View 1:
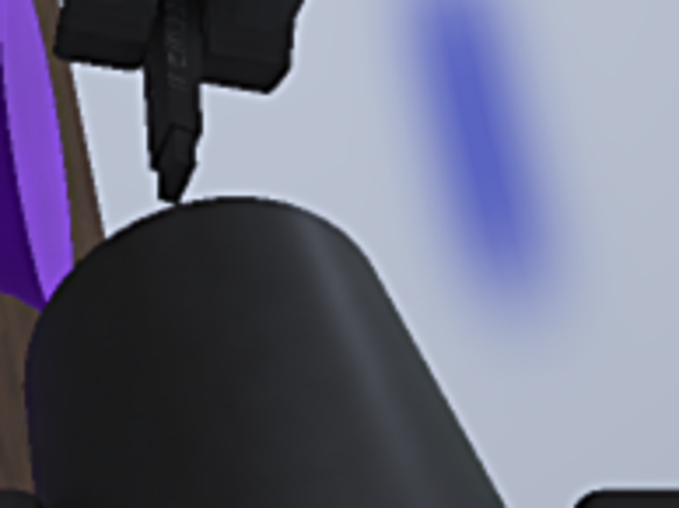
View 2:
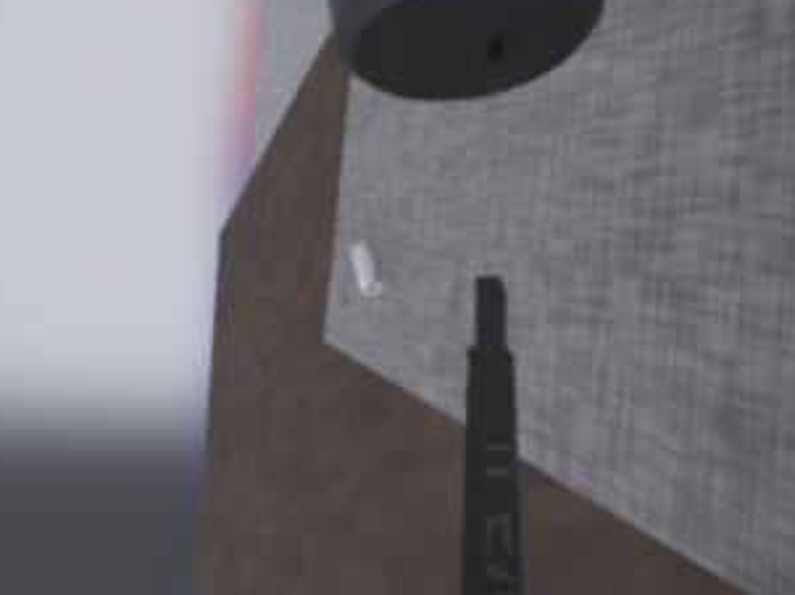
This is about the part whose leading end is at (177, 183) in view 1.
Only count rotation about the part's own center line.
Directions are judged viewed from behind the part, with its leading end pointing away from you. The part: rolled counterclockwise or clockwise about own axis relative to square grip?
Counterclockwise
